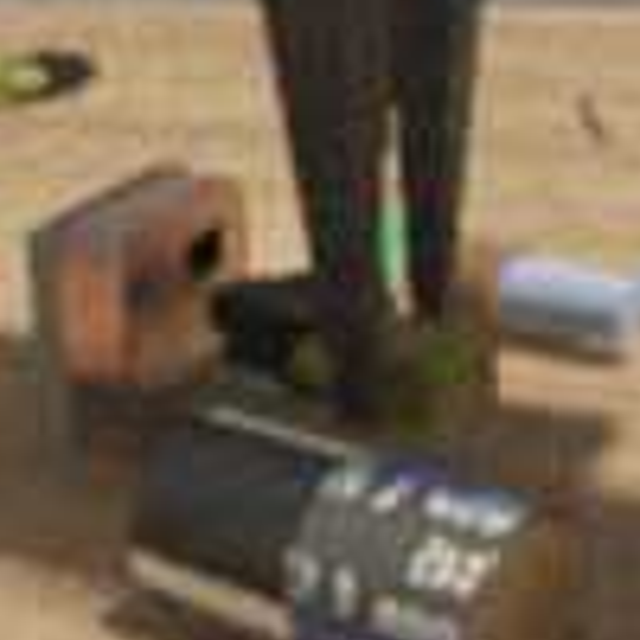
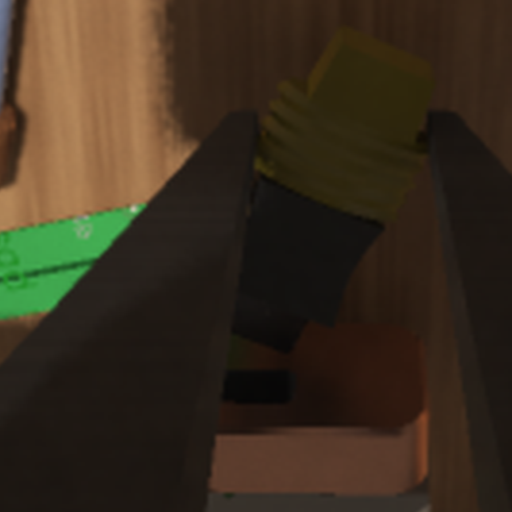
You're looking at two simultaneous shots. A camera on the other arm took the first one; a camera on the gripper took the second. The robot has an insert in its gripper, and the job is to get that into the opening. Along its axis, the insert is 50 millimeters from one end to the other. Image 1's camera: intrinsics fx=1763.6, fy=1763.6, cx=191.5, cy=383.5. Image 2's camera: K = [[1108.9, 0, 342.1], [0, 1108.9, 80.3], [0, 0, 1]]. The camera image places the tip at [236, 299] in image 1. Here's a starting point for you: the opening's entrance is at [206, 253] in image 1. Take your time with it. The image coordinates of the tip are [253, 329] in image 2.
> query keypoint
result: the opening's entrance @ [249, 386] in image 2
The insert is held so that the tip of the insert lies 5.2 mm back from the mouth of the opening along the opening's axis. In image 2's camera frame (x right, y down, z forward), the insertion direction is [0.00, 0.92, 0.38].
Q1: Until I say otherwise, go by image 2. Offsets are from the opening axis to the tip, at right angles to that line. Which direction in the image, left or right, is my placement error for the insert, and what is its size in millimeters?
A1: Right, 1.0 mm
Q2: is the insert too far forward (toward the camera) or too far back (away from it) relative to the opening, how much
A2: too far back, 7.5 mm
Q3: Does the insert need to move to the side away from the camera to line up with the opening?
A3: No
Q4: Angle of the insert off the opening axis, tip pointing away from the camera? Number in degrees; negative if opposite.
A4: -1.5
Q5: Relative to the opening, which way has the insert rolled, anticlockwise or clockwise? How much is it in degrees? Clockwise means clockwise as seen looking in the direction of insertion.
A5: 1.3° anticlockwise
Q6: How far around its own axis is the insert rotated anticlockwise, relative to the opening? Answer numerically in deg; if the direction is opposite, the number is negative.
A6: +1.3
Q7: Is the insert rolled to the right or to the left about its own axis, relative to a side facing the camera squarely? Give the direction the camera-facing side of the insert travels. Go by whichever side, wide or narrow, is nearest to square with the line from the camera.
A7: right
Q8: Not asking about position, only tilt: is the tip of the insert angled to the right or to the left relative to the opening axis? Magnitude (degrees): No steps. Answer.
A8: 24.6° left
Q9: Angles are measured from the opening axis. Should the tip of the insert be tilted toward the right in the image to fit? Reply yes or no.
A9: yes
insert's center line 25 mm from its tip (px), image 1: [342, 342]
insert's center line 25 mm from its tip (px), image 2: [317, 198]
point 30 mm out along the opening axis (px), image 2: [242, 215]
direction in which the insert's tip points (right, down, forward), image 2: [-0.41, 0.87, 0.29]
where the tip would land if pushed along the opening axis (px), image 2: [254, 356]
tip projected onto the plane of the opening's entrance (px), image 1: [208, 297]
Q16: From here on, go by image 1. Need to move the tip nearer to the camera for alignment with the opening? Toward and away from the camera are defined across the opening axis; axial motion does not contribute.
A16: yes
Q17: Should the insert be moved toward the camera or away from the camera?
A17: toward the camera
